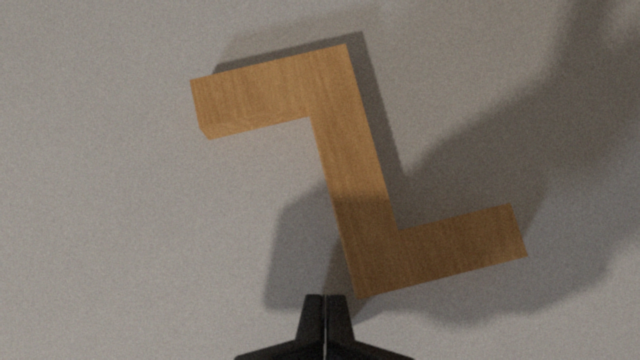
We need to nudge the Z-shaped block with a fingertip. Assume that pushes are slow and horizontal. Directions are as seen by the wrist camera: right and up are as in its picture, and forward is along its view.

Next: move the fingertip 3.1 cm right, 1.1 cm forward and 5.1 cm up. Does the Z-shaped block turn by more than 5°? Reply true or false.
true
